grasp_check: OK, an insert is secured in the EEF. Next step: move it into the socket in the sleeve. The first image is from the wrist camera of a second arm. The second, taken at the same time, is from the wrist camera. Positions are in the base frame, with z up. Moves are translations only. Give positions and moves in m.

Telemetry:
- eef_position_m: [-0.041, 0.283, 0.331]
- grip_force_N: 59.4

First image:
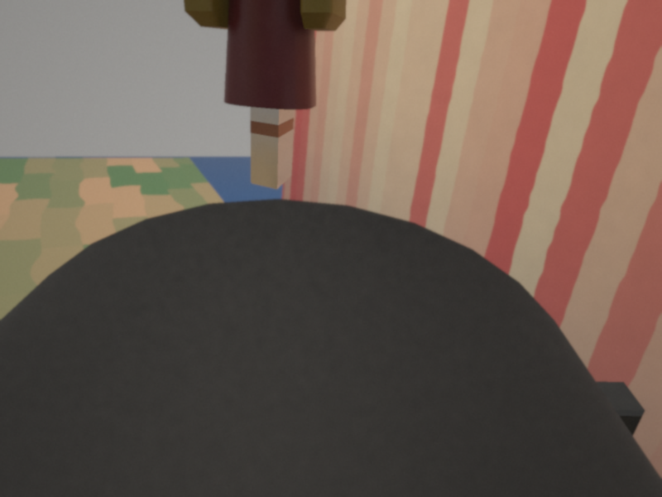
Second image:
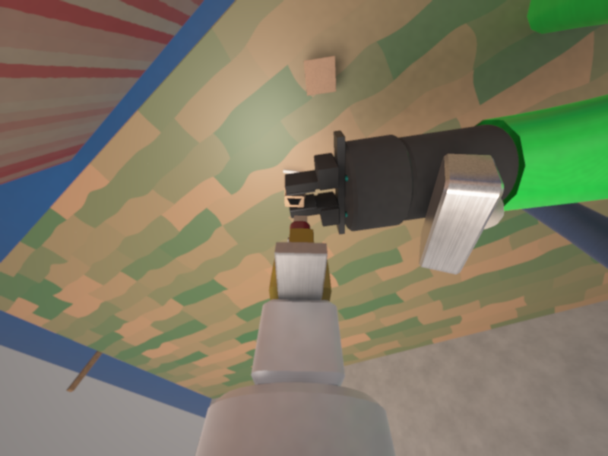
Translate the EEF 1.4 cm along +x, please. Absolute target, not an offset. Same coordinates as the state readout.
[-0.027, 0.283, 0.331]
